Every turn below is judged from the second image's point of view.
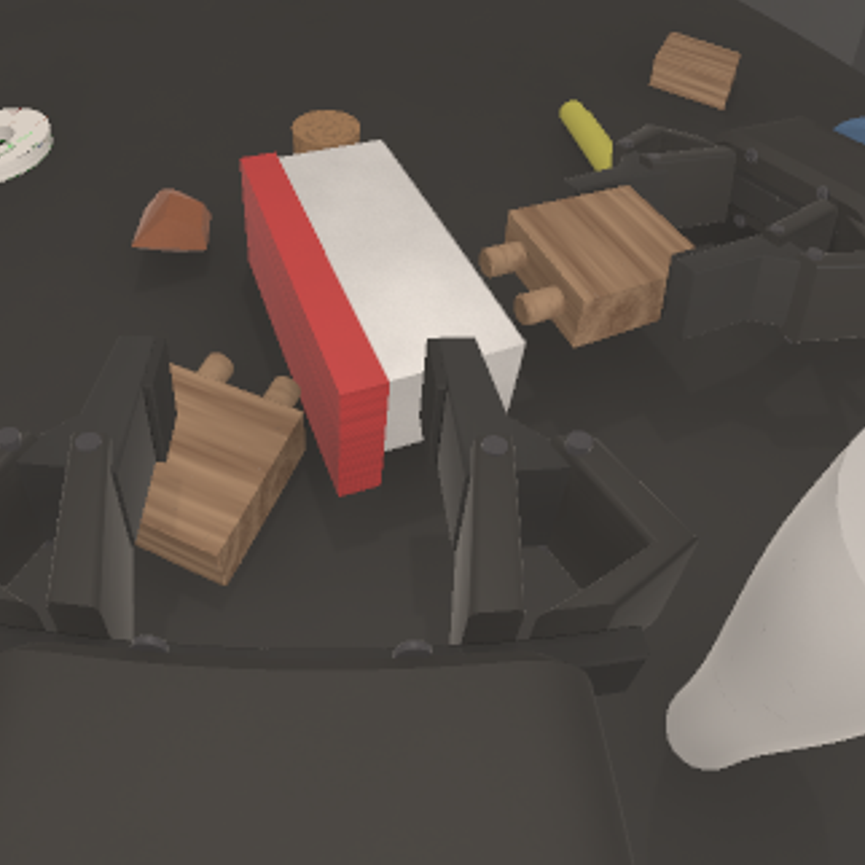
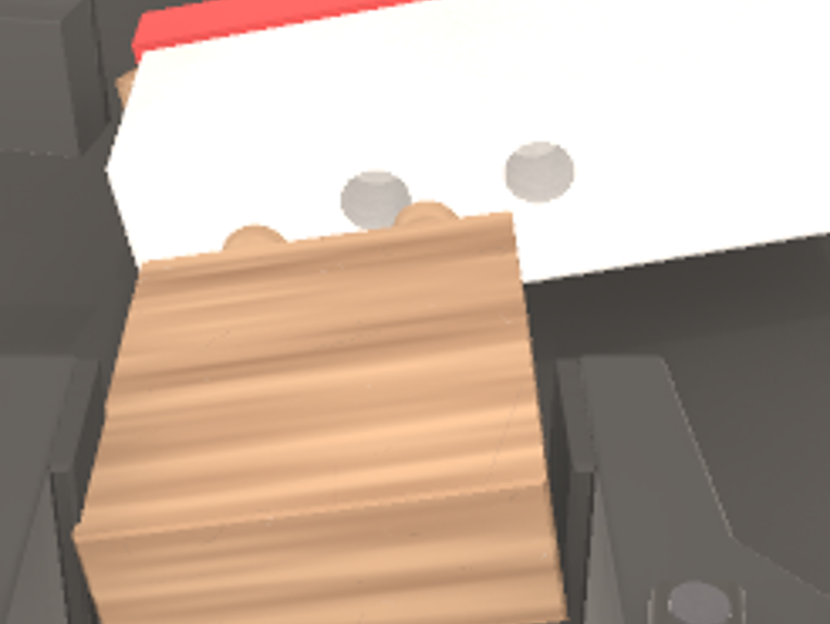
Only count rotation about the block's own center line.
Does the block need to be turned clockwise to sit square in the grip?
yes

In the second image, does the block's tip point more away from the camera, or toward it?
away
